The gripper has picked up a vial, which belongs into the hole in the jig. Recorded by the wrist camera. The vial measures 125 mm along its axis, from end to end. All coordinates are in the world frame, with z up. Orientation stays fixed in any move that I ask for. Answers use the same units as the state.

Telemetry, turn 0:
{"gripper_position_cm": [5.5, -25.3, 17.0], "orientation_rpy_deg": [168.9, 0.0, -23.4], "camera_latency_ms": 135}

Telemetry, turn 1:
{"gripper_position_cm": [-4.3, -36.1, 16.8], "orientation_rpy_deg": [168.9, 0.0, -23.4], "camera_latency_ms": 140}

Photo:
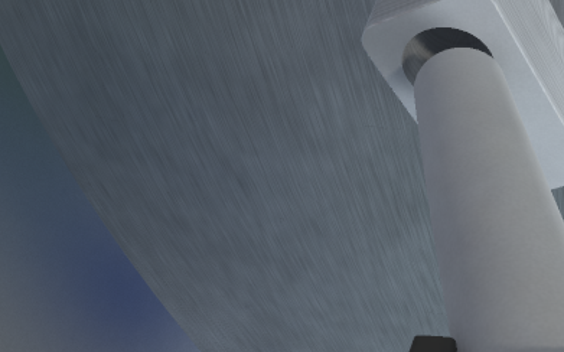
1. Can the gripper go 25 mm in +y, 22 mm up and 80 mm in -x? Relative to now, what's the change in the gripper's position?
[-8.0, 2.5, 2.2]

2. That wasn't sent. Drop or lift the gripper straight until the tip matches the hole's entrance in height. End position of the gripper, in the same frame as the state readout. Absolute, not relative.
[-4.3, -36.1, 16.0]
